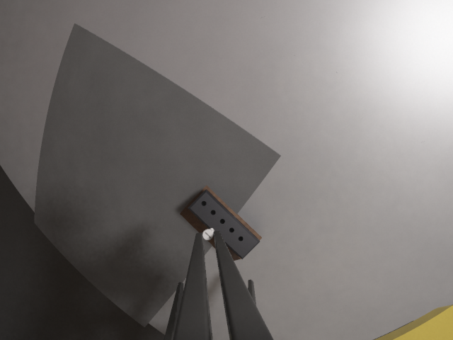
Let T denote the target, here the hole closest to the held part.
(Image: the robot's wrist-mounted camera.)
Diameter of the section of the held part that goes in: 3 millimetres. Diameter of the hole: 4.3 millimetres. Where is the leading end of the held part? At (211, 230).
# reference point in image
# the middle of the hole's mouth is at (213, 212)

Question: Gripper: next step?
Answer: Tilt the held part's back end 4 deg right and 3 deg down in the image, pivoting on its tip. Shift the held part 3.3 mm up in the image. Then guide it straight in.
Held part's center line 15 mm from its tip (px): (208, 234)
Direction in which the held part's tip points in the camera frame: [0.04, 0.11, 0.99]
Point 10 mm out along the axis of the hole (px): (212, 213)
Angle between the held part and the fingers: 24 deg
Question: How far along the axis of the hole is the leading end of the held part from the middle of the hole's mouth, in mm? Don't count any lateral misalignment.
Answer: Hard to tell when looking along the axis: probably 57 to 80 mm. A look from the side would help.
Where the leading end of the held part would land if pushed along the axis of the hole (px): (213, 216)
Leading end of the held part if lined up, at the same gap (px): (210, 224)
